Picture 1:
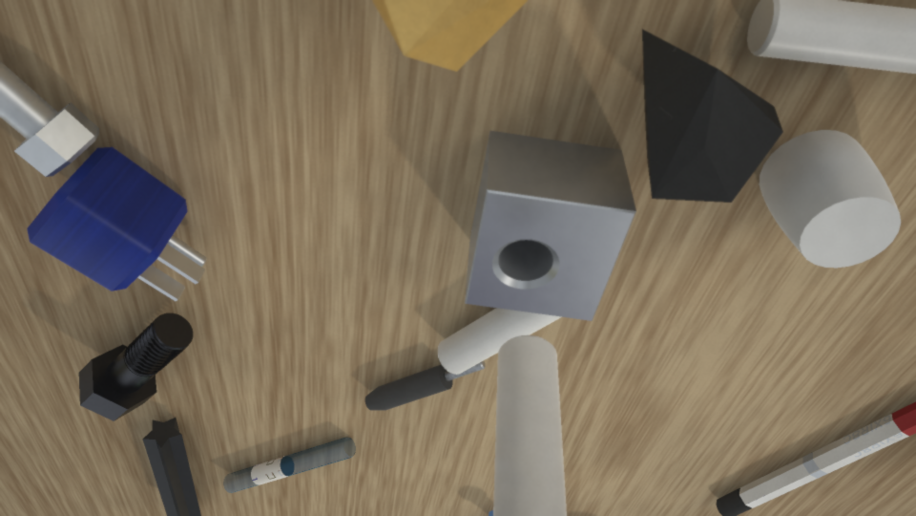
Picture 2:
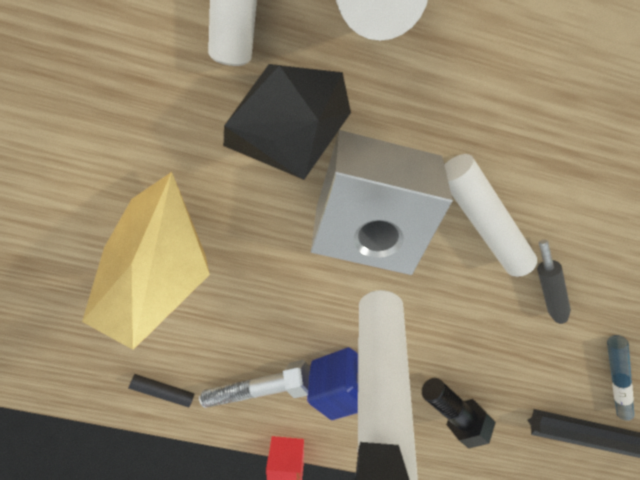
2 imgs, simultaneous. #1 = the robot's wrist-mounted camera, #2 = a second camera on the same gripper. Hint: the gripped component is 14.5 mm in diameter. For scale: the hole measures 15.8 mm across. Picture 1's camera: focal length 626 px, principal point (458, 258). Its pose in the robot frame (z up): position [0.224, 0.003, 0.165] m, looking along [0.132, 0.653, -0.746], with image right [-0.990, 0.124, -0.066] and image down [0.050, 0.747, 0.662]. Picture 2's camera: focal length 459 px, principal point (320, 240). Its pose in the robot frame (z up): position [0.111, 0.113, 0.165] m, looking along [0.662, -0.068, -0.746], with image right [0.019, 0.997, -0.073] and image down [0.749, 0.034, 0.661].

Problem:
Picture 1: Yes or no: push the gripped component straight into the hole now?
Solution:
Yes. It's lined up and straight, so slide it straight in.
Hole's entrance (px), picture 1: (525, 265)
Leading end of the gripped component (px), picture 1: (527, 352)
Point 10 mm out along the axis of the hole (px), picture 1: (526, 289)
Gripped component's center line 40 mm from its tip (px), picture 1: (529, 507)
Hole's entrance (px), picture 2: (378, 239)
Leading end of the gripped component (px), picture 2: (380, 303)
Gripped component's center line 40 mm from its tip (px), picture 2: (385, 417)
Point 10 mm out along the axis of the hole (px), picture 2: (379, 257)
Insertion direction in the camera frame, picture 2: [0.07, -0.66, 0.75]
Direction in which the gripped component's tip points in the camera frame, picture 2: [0.07, -0.66, 0.74]
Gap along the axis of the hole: 32.3 mm
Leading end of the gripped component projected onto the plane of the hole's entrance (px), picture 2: (378, 239)
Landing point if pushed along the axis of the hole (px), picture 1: (525, 265)
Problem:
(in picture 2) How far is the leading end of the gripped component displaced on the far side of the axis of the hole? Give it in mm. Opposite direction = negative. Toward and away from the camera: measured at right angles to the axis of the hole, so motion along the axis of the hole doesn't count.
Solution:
0.1
